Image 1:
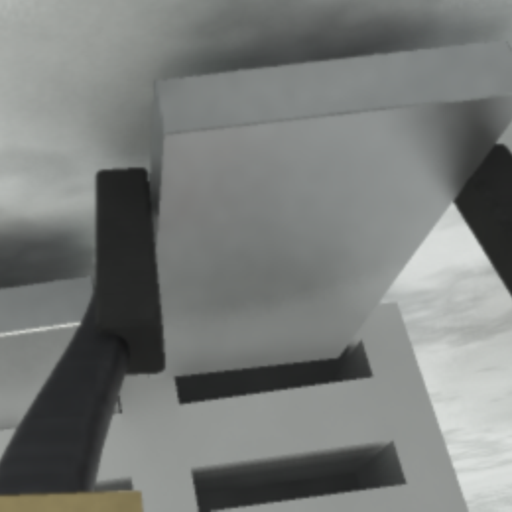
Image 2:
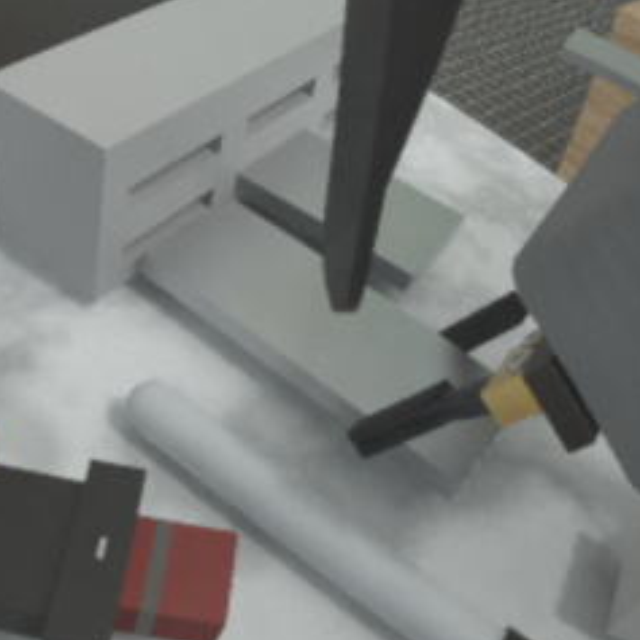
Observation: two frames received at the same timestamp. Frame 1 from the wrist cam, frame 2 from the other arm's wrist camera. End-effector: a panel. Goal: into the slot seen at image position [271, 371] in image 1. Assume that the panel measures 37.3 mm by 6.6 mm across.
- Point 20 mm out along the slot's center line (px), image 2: x=227, y=263
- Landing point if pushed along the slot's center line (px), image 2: x=180, y=229
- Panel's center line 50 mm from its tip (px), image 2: x=333, y=334
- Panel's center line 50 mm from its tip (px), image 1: x=274, y=259
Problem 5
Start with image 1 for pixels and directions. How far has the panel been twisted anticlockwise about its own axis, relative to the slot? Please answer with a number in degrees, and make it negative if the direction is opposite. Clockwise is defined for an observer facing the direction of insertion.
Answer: -1
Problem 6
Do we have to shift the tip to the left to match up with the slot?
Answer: No
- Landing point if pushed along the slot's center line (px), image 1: x=238, y=355
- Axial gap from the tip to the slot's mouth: 2.9 mm
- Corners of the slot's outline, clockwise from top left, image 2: x=122, y=247, x=213, y=188, x=210, y=208, x=120, y=269
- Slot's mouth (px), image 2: x=169, y=227
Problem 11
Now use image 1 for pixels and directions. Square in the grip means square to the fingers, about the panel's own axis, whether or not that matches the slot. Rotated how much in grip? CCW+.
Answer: +4°
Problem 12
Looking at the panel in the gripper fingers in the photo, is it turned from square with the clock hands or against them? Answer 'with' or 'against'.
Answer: against
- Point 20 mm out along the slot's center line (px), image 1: x=281, y=343
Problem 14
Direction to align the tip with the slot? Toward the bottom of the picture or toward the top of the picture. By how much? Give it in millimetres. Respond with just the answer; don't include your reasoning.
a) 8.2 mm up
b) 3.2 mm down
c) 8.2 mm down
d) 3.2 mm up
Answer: b
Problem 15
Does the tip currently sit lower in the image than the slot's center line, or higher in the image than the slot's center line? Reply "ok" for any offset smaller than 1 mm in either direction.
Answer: Higher
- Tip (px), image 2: x=188, y=234
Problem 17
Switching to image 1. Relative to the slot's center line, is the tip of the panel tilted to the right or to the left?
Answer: Left
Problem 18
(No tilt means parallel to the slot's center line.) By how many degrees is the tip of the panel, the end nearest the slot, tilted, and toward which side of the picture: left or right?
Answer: 2° to the left
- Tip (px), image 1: x=239, y=351
